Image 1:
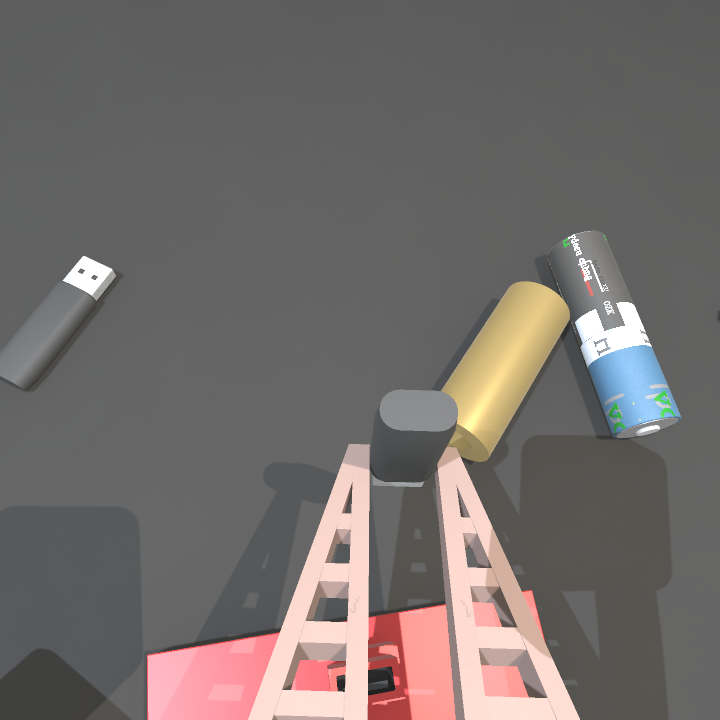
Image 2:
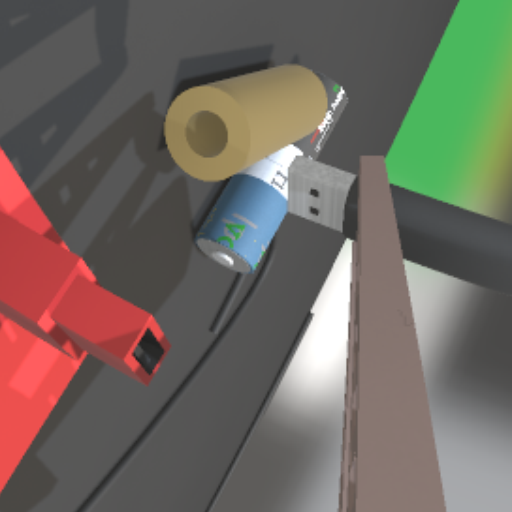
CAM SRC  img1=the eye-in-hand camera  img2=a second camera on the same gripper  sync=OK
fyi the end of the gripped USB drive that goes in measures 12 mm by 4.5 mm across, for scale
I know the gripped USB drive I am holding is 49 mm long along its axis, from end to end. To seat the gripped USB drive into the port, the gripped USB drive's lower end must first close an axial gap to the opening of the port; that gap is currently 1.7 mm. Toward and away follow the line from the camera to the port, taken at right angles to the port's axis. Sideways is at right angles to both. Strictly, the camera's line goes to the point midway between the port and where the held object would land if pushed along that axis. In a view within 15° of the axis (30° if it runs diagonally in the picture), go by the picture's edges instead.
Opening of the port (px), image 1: (365, 683)
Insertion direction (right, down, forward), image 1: [-0.07, 0.41, 0.91]
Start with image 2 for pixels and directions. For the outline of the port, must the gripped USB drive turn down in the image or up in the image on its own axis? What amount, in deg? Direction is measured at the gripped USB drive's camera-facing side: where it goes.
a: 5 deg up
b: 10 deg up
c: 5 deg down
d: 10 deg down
d
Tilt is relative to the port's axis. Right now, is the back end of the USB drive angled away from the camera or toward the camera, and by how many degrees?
Toward the camera, 3 degrees
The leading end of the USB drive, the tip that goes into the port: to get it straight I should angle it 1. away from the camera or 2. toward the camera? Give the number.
2
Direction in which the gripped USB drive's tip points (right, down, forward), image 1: [-0.02, 0.41, 0.91]
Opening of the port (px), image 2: (149, 352)
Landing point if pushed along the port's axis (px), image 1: (396, 478)
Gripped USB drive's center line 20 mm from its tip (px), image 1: (404, 455)
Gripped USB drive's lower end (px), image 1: (397, 477)
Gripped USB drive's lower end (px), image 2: (291, 183)
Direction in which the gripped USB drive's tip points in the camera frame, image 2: [-0.91, -0.30, 0.30]
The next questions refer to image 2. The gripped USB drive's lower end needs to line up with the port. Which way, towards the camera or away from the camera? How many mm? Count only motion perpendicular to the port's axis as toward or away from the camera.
27.0 mm towards
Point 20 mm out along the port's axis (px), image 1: (374, 693)
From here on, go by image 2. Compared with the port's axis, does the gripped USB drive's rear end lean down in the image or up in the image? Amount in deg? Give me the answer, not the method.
2 deg up
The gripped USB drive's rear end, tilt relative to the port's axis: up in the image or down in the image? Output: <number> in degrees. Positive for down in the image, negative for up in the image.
-2
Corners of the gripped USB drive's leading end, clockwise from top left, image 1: (372, 467), (421, 468), (422, 487), (372, 485)
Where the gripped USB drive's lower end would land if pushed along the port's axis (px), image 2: (283, 179)
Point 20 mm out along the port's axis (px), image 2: (270, 414)
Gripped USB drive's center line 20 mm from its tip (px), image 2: (392, 220)
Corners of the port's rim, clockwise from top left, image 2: (148, 326), (165, 351), (150, 376), (131, 354)
